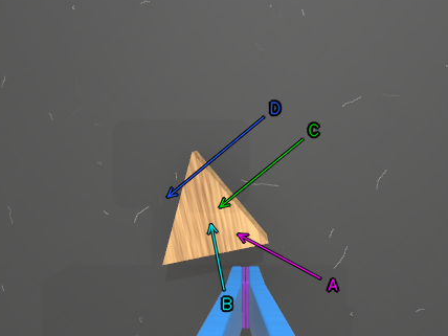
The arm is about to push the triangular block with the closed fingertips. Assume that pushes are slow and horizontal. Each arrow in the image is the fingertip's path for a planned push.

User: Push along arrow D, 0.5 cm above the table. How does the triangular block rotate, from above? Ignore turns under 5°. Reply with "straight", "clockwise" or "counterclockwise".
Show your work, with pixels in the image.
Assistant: The push goes from (263, 117) to (167, 196).
In the image, it goes mostly left.
The center of mass is at (209, 216).
The push's line passes above the center of mass.
Pushing left, above the center of mass, turns it counterclockwise.
Answer: counterclockwise
